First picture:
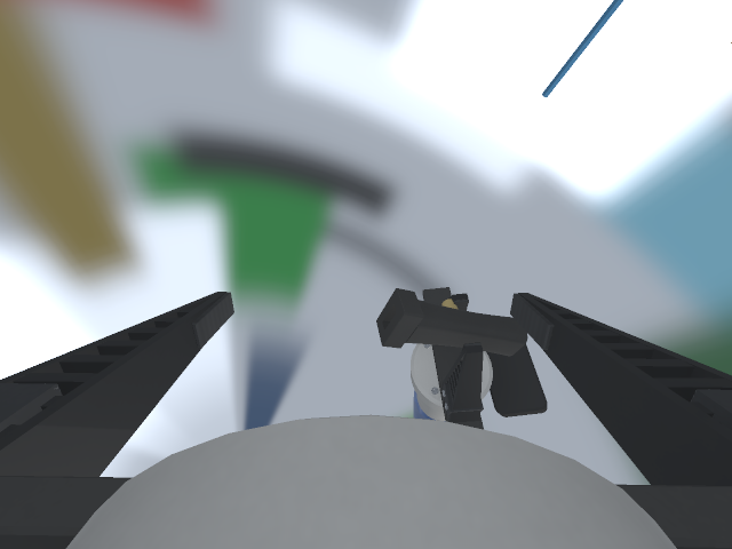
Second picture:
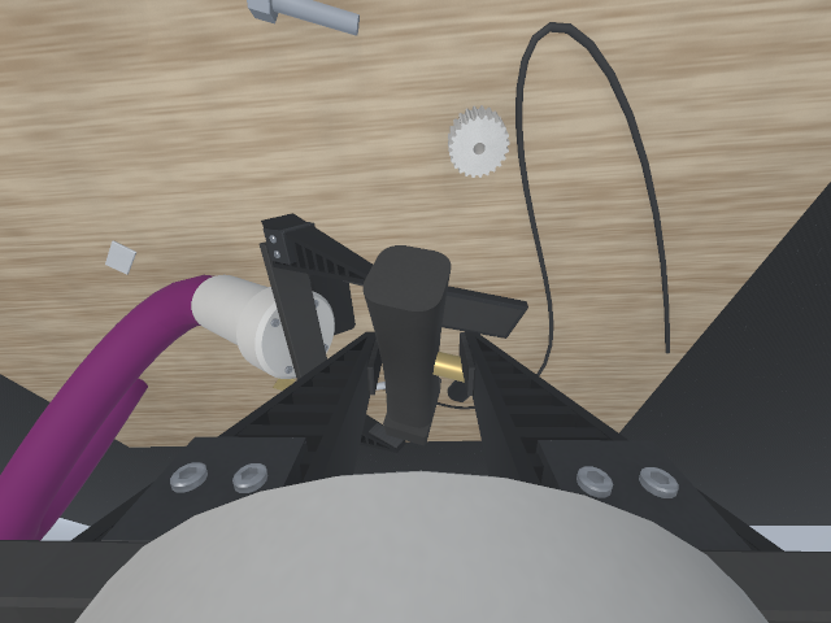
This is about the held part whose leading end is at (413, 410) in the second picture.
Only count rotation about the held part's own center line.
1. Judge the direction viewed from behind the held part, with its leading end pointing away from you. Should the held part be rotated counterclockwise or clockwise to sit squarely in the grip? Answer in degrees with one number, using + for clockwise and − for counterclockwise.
-16
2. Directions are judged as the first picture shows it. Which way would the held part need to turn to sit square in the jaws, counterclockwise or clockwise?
clockwise
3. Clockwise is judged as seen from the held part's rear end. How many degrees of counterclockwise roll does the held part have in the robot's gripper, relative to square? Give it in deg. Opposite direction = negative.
-16
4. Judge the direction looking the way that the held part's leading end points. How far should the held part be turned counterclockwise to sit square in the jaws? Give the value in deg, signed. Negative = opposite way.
16
